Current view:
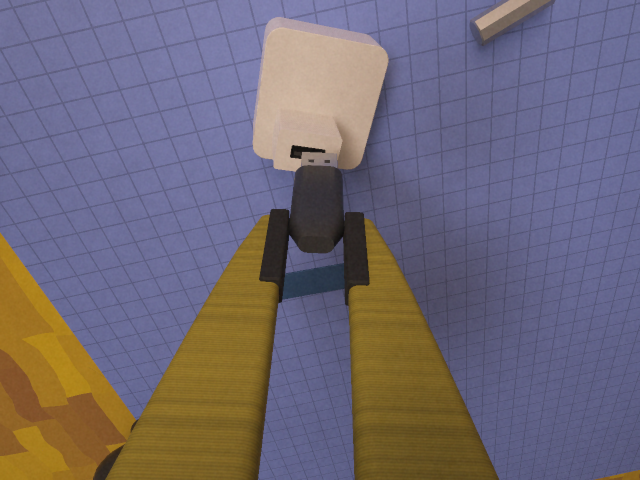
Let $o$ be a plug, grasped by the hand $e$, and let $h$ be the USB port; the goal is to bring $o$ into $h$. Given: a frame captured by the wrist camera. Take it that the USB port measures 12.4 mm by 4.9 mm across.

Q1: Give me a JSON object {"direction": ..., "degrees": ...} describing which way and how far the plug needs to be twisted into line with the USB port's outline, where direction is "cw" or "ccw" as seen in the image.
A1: {"direction": "cw", "degrees": 10}
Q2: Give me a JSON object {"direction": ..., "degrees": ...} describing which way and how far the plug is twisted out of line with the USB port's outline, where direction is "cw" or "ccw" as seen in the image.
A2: {"direction": "ccw", "degrees": 10}
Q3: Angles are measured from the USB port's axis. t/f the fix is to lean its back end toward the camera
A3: true
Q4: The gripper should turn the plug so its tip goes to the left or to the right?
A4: So the tip goes to the left.
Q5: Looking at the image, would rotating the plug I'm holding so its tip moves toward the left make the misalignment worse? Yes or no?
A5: No
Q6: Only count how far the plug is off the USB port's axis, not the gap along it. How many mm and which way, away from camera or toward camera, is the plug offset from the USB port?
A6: 1.2 mm toward the camera.
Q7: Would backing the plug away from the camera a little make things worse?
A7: No
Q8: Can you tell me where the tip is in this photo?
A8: (319, 157)
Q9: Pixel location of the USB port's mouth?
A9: (307, 153)
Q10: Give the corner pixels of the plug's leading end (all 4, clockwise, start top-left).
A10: (302, 151), (337, 152), (336, 164), (301, 162)
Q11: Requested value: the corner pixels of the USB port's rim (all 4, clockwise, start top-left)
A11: (291, 144), (325, 149), (323, 162), (289, 157)
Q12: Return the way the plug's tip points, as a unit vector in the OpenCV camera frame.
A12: [0.02, -0.65, 0.76]
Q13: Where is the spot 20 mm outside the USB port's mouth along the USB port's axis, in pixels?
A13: (313, 179)
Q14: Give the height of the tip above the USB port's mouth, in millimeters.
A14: 8.2 mm
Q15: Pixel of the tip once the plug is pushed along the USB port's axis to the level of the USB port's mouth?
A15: (316, 148)
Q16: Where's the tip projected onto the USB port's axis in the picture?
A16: (310, 163)
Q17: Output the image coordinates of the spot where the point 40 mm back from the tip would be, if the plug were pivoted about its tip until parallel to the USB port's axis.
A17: (336, 220)
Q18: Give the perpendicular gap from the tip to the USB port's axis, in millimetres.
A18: 3.8 mm
